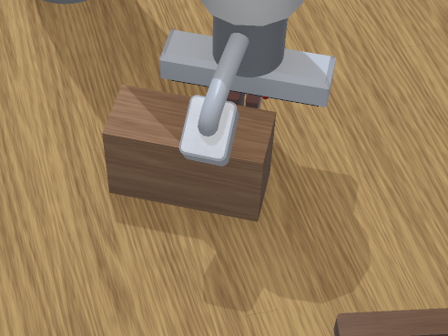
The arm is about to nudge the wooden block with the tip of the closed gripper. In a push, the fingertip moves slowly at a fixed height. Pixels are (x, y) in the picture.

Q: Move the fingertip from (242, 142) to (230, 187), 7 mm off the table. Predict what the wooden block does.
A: It slides, and turns clockwise by about 35° (seen from above).
